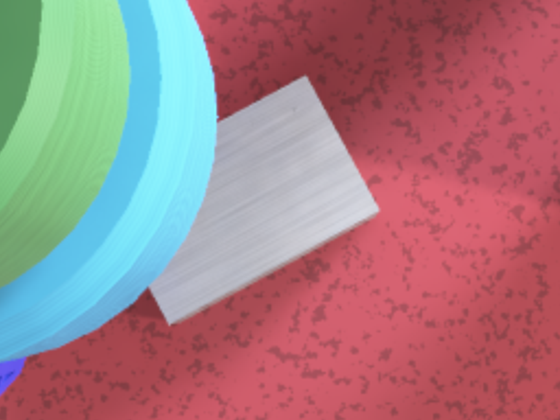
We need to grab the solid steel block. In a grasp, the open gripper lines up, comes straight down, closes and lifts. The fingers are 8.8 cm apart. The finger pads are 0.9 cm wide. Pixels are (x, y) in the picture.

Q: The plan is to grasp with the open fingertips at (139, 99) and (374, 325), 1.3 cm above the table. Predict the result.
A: It's held firmly, and lifts cleanly.
